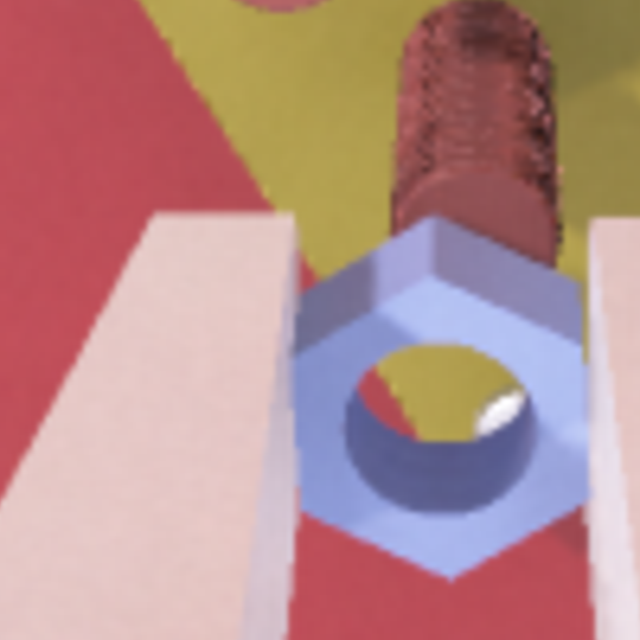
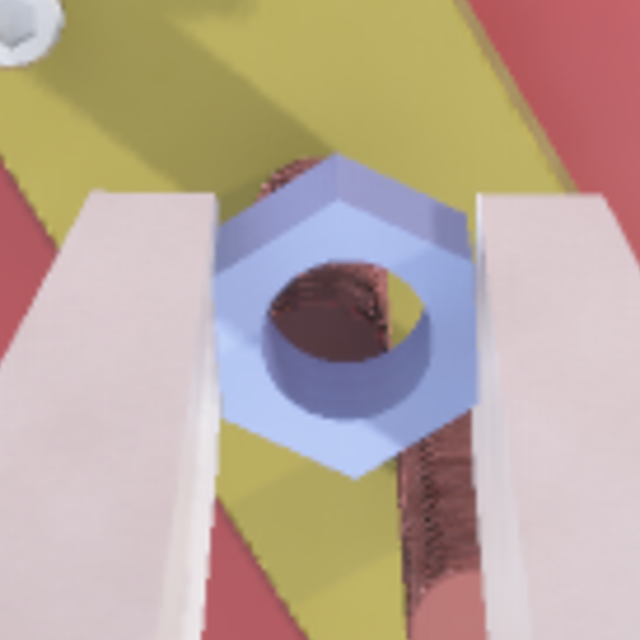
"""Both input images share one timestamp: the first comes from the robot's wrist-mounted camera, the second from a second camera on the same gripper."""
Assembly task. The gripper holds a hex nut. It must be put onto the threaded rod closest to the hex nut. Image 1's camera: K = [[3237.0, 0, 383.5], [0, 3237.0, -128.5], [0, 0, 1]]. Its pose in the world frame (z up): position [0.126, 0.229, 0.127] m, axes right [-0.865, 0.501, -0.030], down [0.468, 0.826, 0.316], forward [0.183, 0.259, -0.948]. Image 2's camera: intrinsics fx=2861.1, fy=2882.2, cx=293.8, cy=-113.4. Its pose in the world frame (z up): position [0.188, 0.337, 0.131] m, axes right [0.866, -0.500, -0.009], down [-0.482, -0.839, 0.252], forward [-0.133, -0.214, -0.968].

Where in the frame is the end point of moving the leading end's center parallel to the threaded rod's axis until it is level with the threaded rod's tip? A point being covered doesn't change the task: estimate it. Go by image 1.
(443, 348)

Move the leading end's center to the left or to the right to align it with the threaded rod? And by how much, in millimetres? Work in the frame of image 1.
right, 1.4 mm

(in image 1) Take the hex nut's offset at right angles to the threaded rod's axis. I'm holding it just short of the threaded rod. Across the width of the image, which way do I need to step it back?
To the right.

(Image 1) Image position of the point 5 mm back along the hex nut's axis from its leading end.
(441, 410)

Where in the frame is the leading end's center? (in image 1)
(443, 359)

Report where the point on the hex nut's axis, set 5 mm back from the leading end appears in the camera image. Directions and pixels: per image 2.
(346, 326)

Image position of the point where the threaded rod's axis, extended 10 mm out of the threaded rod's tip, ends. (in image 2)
(317, 456)

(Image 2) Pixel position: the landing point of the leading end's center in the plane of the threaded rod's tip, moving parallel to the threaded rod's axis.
(344, 277)

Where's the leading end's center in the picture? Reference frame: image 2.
(345, 286)

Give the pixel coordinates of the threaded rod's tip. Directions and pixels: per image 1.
(475, 245)

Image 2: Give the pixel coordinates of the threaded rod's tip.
(317, 371)

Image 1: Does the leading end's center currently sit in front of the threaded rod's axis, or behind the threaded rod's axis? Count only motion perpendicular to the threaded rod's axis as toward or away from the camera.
behind

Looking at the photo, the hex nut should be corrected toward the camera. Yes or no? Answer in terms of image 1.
Yes

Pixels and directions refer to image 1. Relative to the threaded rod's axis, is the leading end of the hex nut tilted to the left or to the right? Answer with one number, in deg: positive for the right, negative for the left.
0

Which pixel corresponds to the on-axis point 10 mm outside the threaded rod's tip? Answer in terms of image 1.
(474, 344)
